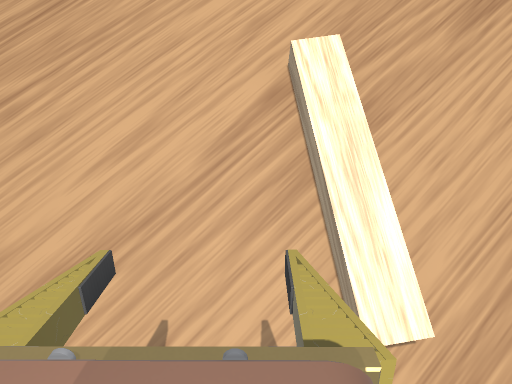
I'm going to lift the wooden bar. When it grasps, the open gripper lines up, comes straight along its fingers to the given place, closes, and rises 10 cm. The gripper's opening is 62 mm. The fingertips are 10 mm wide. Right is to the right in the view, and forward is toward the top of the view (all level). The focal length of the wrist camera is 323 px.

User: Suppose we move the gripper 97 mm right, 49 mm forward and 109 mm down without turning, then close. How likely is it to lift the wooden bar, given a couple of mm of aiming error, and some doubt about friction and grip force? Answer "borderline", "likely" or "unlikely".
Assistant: likely

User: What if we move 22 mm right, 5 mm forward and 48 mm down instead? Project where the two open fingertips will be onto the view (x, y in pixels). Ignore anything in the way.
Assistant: (198, 264) and (321, 264)

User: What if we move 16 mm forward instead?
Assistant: (121, 220) and (285, 219)
